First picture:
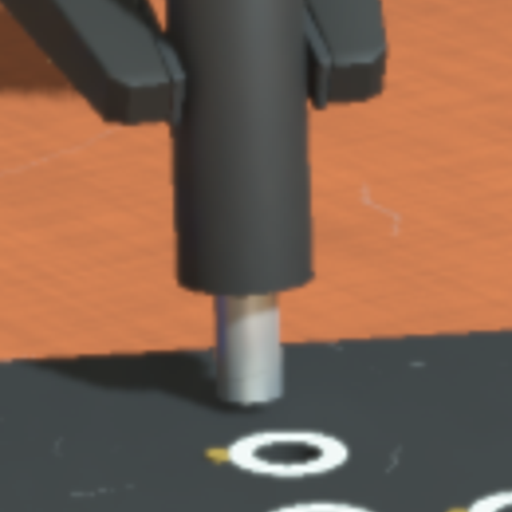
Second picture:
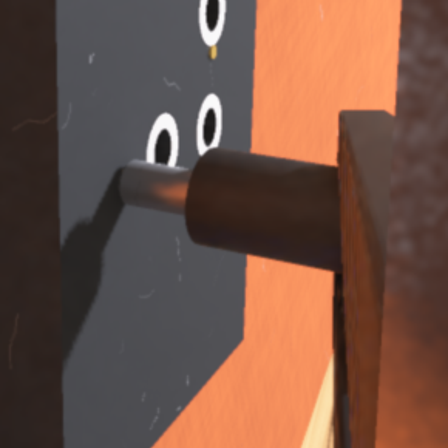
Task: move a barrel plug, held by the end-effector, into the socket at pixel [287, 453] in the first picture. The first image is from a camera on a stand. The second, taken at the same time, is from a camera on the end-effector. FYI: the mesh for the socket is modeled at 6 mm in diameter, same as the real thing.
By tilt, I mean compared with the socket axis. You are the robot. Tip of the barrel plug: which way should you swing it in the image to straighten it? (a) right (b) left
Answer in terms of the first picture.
b
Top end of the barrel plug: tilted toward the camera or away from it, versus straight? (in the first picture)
Away
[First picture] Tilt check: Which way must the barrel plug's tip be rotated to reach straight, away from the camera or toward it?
The tip must be rotated 5° away from the camera.
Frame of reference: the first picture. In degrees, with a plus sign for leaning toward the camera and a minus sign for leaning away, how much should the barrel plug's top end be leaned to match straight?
+5°
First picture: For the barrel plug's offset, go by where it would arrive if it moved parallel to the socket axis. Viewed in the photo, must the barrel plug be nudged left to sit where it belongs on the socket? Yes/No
No
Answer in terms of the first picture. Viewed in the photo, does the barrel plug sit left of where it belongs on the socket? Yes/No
Yes
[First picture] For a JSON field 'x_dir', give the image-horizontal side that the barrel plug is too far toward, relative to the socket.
left
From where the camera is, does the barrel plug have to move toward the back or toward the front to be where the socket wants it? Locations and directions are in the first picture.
front
